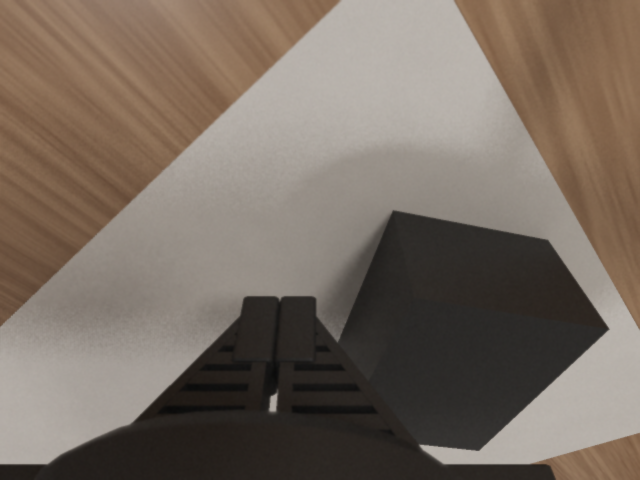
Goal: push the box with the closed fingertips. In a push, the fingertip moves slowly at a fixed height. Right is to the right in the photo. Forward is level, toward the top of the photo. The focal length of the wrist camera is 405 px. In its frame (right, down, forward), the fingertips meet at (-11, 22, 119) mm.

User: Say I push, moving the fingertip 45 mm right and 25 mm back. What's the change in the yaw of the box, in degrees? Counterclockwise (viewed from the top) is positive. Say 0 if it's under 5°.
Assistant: 0

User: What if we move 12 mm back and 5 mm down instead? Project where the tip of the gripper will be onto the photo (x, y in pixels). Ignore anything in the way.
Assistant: (284, 326)
